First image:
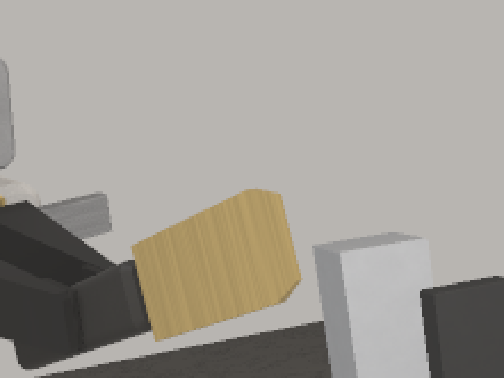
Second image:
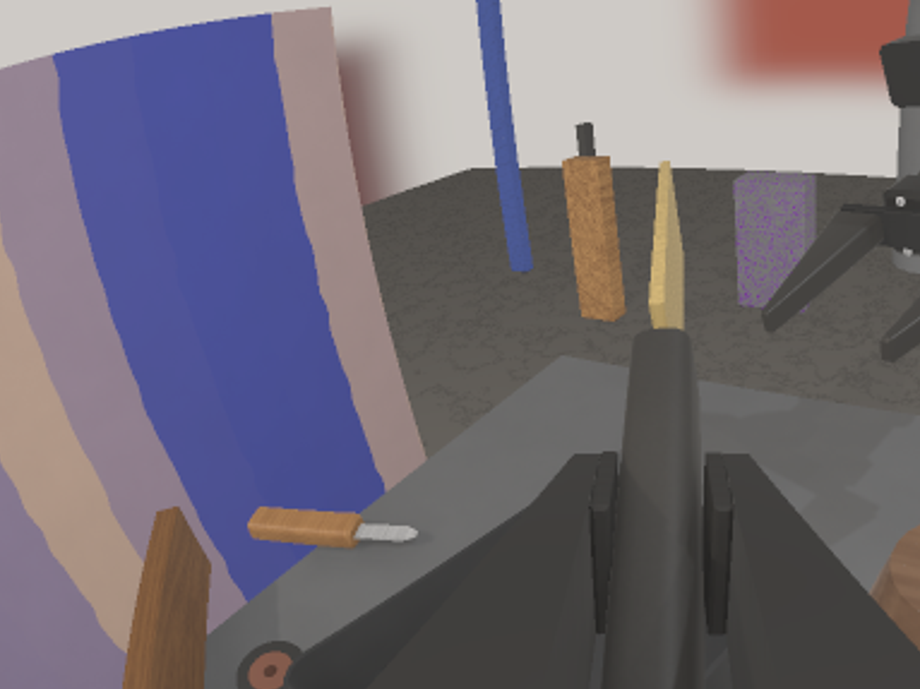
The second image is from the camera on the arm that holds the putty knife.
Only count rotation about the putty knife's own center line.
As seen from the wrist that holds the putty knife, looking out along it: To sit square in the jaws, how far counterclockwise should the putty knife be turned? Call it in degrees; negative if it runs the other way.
-8

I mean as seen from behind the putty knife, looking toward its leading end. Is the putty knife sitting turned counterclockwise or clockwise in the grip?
counterclockwise

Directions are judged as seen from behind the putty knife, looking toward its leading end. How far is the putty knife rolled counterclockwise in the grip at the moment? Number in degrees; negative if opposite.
8

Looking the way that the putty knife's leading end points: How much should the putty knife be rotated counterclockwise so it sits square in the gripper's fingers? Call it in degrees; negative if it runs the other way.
-8
